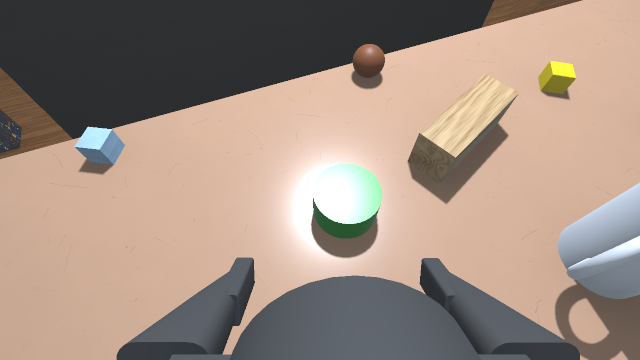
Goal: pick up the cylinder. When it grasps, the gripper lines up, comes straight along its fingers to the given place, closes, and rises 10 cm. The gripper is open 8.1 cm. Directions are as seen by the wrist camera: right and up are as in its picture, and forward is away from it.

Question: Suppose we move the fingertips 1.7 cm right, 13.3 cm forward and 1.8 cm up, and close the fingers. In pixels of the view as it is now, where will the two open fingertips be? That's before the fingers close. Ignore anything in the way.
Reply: (303, 209) and (392, 209)

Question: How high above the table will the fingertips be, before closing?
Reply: 2.1 cm

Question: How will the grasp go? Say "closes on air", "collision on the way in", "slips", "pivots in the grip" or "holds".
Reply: holds

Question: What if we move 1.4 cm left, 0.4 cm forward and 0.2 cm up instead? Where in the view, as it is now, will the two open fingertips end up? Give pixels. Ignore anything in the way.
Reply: (227, 265) and (388, 265)

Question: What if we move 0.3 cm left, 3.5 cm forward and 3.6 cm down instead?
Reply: (261, 314) and (396, 315)

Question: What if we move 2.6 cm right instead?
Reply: (308, 270) and (474, 271)

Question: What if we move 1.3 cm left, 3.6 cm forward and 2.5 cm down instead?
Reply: (244, 295) and (379, 296)
